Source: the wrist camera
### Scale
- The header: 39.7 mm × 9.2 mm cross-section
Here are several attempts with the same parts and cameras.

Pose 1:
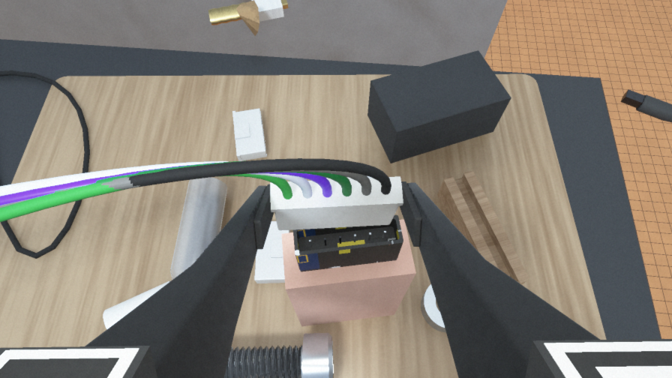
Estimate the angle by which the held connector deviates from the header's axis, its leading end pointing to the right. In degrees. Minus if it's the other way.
-4
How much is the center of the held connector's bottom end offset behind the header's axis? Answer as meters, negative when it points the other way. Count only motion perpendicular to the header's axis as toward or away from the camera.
-0.002
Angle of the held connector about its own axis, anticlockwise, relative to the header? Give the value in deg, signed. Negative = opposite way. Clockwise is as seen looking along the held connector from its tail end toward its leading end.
-3
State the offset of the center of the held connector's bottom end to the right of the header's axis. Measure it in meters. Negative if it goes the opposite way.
-0.005
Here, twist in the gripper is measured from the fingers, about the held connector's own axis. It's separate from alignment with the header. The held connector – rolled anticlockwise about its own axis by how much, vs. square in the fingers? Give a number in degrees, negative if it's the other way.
3
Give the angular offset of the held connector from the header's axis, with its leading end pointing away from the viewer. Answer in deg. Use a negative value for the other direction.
4
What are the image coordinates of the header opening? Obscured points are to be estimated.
(347, 234)
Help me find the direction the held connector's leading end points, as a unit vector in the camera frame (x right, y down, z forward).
[-0.04, 0.40, 0.91]

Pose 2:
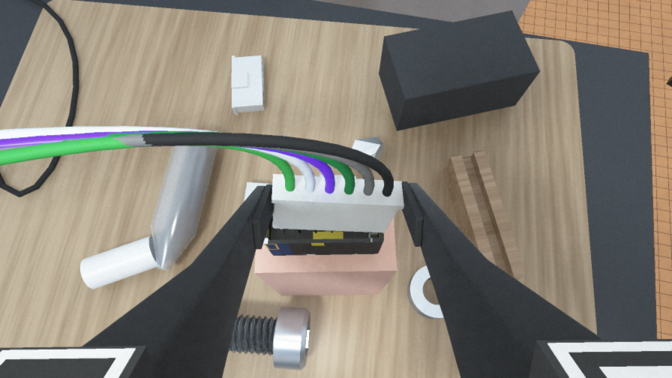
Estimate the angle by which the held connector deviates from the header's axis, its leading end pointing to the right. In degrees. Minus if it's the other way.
-11
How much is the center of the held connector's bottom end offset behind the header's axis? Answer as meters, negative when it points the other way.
0.001
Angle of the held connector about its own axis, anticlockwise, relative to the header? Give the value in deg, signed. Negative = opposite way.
0
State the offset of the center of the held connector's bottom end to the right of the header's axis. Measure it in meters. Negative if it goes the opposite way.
0.002
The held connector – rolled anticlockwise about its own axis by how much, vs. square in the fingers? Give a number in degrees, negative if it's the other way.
1
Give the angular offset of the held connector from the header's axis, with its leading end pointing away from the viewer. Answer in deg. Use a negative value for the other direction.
-10
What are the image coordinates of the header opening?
(323, 226)
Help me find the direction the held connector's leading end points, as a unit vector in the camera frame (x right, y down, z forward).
[-0.14, 0.50, 0.86]

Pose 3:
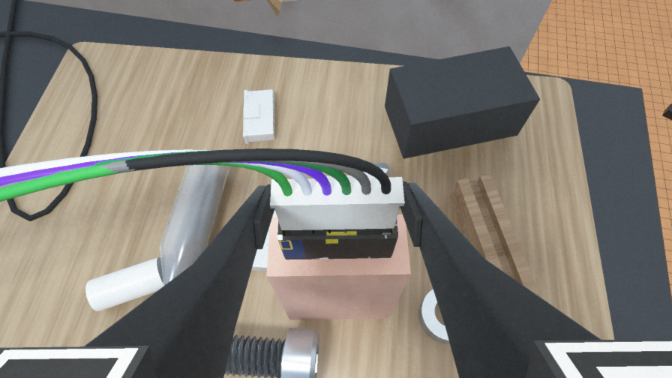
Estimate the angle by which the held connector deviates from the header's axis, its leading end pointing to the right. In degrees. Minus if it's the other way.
0
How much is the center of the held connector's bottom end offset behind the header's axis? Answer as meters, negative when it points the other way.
0.000
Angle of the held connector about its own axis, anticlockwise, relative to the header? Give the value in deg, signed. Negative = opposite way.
0
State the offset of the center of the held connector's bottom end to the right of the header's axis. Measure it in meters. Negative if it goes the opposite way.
0.000
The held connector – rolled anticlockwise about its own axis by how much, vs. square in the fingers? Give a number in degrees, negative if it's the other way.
0
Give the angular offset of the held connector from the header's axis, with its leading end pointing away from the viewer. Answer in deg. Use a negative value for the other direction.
0
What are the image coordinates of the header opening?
(337, 223)
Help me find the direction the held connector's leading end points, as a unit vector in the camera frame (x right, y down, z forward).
[0.02, 0.46, 0.89]

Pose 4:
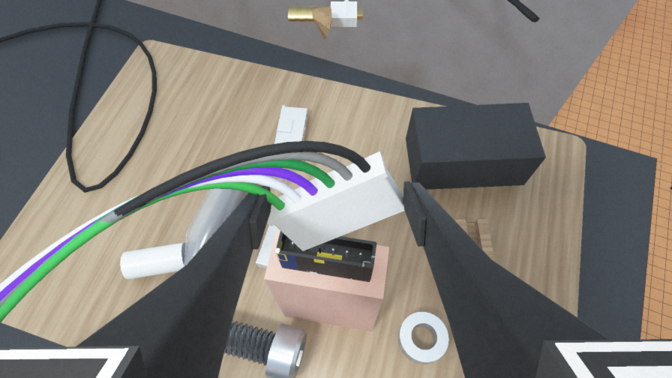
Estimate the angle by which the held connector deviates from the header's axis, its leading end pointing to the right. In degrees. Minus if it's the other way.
26
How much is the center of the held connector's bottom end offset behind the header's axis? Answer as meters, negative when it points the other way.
-0.006
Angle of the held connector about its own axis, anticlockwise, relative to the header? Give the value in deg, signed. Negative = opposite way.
20
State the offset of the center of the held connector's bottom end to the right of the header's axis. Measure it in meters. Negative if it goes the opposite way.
0.010
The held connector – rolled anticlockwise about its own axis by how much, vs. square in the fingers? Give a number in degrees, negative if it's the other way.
6
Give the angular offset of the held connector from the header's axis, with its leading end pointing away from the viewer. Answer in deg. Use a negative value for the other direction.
-12
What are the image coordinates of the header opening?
(326, 247)
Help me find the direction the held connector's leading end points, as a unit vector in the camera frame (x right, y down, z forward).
[0.47, 0.56, 0.69]

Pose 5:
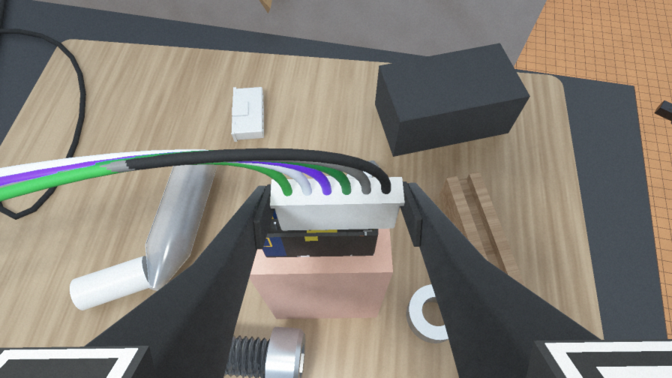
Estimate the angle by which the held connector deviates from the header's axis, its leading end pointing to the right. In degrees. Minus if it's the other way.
0
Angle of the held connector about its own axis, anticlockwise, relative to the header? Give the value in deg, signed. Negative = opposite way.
0
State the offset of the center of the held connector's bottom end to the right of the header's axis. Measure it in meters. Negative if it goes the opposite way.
0.007
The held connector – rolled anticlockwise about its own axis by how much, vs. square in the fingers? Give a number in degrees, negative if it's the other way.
0
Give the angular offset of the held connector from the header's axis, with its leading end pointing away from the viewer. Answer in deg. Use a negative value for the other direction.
0
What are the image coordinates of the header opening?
(316, 220)
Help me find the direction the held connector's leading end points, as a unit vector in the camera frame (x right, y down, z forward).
[0.03, 0.46, 0.89]

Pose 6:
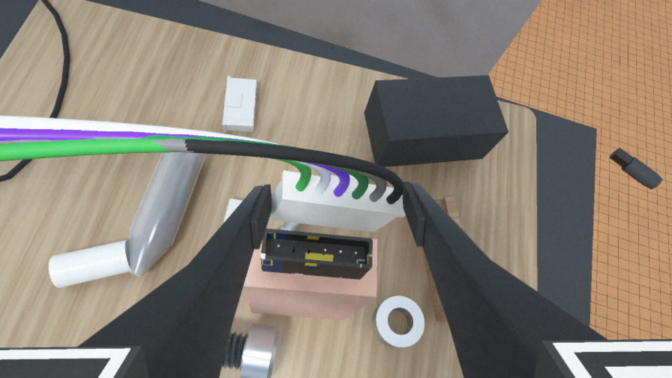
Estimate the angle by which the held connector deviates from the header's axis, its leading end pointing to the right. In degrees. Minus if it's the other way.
-13
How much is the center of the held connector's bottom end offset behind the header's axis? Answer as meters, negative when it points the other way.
0.006
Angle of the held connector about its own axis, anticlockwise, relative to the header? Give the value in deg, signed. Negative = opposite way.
4
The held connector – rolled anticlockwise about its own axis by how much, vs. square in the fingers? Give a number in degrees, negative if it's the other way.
-1
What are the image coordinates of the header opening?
(317, 248)
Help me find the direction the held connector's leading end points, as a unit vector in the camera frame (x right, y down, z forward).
[-0.36, 0.36, 0.86]

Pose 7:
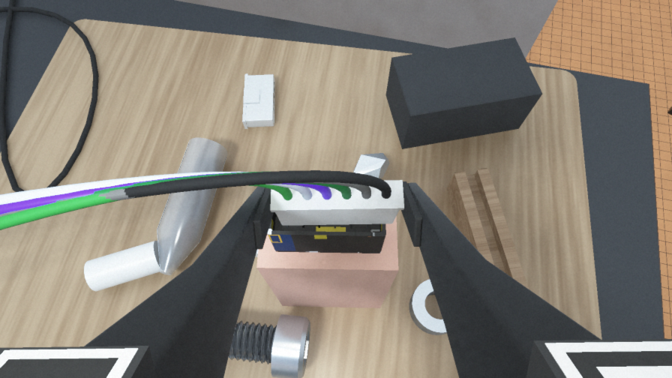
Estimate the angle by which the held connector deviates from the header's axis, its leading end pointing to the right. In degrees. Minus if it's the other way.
0
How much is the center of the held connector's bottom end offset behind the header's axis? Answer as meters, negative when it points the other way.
0.000
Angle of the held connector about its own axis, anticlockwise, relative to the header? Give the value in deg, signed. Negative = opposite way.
2
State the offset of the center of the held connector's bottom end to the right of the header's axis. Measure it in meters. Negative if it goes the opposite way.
0.004
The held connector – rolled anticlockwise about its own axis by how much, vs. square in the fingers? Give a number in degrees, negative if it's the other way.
0
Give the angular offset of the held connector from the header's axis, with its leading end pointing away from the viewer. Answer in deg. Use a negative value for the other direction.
7
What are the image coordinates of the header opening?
(326, 219)
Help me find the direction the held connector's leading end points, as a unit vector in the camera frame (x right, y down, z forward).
[0.02, 0.31, 0.95]

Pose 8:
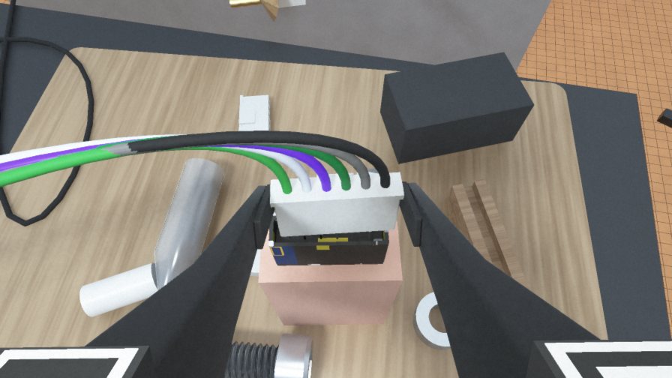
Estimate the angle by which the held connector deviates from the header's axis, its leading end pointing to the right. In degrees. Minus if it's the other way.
0
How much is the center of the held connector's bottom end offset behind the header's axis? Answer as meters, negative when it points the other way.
0.000
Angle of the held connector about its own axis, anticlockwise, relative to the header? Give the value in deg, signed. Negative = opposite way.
3
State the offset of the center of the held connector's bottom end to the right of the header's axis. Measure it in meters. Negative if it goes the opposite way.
0.003
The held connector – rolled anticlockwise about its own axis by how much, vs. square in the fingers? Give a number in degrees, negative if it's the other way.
3
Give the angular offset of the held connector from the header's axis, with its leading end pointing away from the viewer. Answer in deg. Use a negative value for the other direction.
-8
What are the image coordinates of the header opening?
(328, 229)
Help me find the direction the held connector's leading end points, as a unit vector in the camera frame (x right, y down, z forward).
[0.02, 0.59, 0.81]
